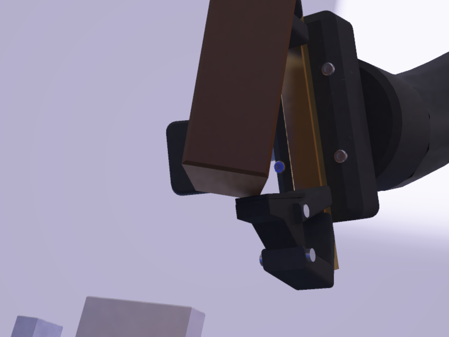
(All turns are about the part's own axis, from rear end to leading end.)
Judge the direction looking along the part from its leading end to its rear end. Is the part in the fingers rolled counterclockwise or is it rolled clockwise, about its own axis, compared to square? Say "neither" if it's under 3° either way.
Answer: clockwise
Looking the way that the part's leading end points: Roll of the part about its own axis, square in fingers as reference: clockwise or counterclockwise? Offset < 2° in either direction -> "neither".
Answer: counterclockwise
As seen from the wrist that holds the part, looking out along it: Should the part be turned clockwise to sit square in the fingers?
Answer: yes
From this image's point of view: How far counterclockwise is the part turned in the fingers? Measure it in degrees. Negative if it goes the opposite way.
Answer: -16
